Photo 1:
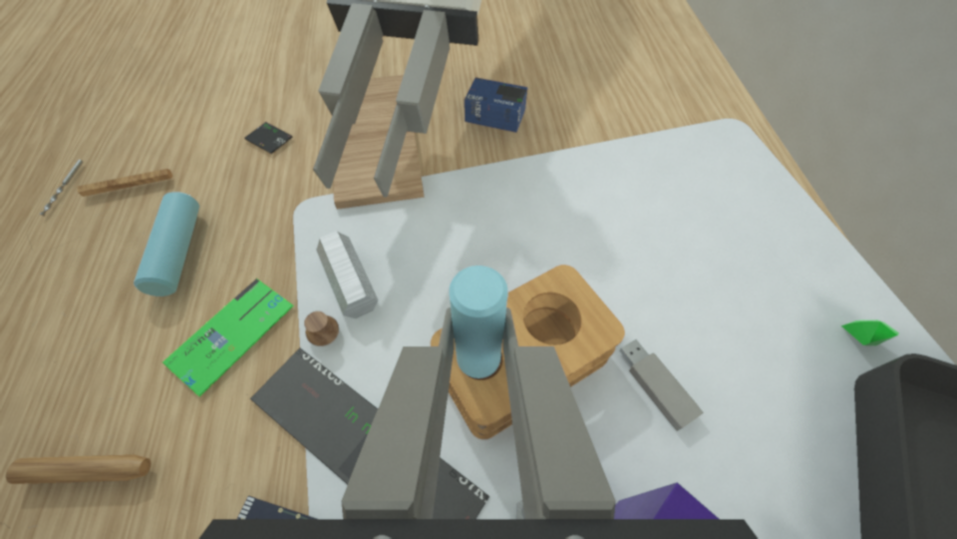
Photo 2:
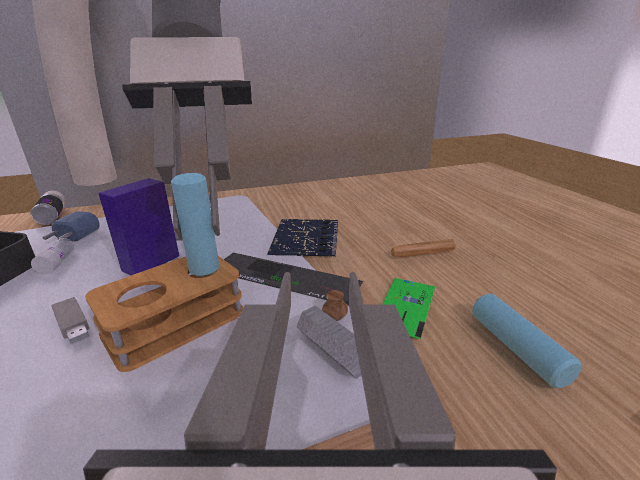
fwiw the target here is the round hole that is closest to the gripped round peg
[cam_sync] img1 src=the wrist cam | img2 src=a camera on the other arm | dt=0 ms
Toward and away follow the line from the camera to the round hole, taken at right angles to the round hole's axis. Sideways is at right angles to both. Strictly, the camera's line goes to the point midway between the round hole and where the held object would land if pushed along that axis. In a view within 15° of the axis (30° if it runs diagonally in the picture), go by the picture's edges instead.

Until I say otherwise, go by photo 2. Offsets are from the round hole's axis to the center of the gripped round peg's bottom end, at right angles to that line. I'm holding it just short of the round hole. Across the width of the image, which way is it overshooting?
To the right.
